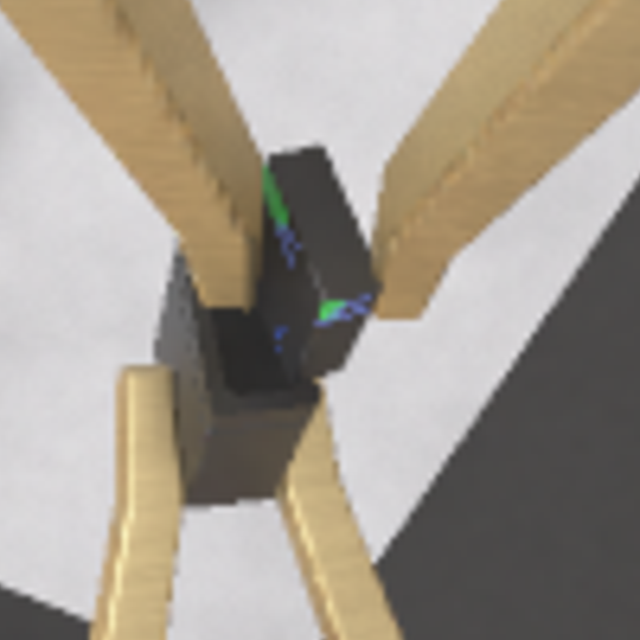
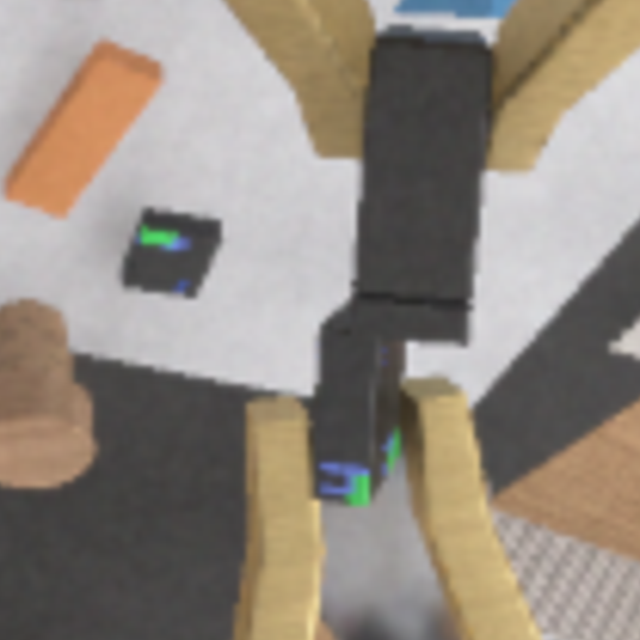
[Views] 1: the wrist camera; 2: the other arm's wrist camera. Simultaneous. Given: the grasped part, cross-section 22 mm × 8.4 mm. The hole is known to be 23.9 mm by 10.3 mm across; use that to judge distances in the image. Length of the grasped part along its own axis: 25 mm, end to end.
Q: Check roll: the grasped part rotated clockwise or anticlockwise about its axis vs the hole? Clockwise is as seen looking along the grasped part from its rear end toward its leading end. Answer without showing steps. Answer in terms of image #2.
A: anticlockwise

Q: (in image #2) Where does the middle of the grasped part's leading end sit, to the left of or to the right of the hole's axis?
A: left

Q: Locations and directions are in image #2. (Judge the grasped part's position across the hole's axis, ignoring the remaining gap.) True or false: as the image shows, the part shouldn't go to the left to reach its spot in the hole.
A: True

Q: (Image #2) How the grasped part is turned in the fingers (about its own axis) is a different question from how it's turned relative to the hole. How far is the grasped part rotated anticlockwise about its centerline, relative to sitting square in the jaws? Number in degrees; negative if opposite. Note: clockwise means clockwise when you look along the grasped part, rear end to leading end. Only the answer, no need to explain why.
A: 25

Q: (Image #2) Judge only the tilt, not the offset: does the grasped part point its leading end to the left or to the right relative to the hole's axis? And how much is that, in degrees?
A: 0°

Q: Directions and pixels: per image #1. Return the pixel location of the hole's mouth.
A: (248, 314)

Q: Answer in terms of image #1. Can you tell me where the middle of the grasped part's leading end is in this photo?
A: (289, 309)

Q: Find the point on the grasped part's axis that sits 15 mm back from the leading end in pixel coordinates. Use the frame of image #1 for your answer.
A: (310, 257)

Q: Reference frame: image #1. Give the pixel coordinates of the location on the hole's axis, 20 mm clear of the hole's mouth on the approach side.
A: (272, 243)

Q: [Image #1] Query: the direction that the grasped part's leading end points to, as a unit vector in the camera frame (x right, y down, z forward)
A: [-0.27, 0.45, 0.85]

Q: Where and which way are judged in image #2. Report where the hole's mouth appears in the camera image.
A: (410, 313)

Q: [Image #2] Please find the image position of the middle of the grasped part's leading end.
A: (366, 310)

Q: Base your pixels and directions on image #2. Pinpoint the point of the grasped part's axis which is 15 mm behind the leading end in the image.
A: (359, 413)

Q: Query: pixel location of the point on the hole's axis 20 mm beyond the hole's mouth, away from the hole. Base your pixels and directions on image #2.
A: (399, 448)

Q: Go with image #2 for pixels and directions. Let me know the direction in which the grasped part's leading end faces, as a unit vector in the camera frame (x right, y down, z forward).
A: [0.10, -0.99, -0.13]

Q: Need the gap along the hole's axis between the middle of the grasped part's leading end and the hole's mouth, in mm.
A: 0.2

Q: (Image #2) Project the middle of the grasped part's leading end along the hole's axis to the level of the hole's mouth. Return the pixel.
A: (367, 309)

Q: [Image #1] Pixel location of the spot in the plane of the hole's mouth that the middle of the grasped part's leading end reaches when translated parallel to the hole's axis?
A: (289, 310)
